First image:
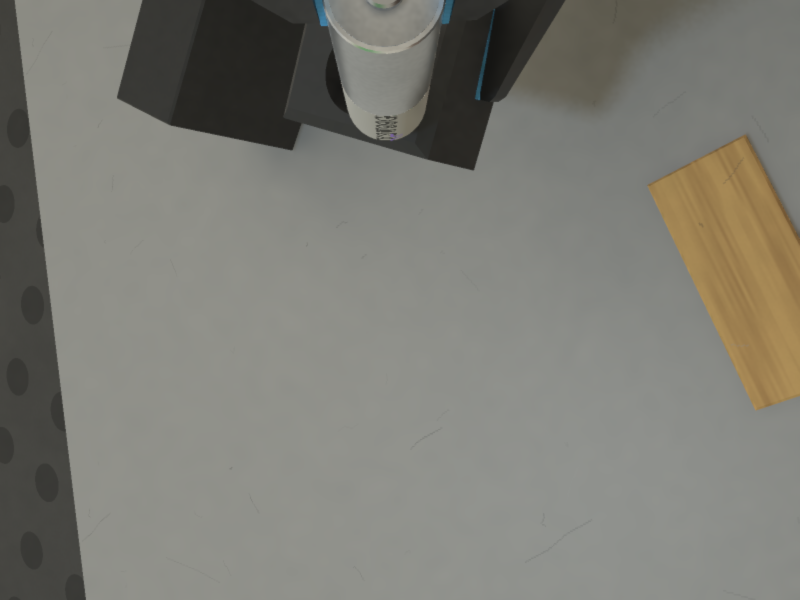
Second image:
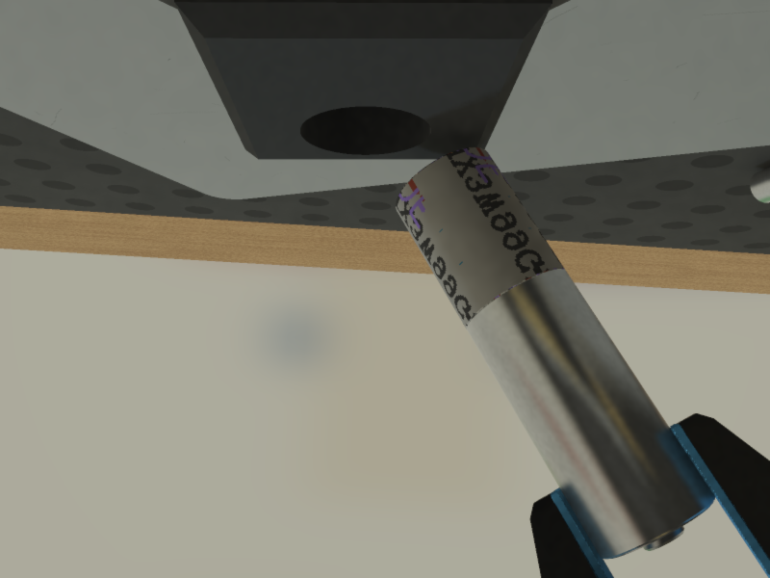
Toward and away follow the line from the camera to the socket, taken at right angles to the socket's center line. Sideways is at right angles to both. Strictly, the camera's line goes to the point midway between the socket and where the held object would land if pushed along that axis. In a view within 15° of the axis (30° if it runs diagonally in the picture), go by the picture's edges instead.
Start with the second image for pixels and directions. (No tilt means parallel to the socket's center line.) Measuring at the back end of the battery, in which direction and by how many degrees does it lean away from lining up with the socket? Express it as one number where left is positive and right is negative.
-27°
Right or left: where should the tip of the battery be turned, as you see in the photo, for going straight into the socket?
right
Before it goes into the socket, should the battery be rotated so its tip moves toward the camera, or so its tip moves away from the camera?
It should be rotated so its tip moves toward the camera.
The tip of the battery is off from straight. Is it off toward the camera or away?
away
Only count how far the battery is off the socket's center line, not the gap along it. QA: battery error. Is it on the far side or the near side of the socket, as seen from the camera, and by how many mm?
Far side, 5.1 mm
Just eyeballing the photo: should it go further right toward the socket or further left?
It should go further left.
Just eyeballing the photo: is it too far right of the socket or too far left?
It's too far right.
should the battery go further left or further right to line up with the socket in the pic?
further left
